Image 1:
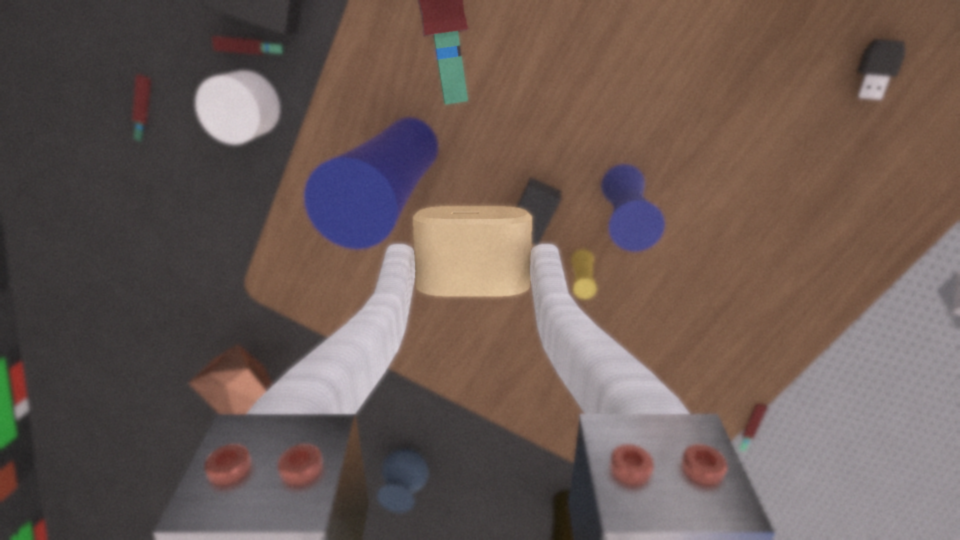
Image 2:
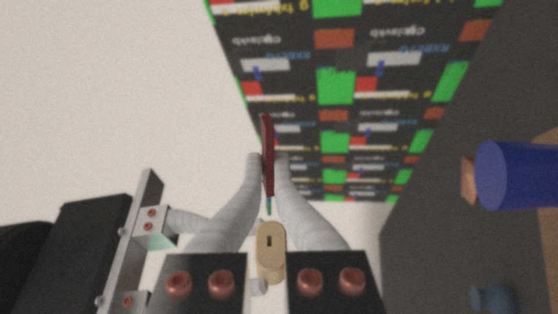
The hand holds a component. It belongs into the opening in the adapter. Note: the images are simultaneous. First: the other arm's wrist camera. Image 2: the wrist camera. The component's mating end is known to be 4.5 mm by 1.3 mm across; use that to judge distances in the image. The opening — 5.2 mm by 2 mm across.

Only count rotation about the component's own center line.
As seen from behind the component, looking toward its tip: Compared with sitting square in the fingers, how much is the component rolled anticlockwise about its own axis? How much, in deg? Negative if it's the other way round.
12
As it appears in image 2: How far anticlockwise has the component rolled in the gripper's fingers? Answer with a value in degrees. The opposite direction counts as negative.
12
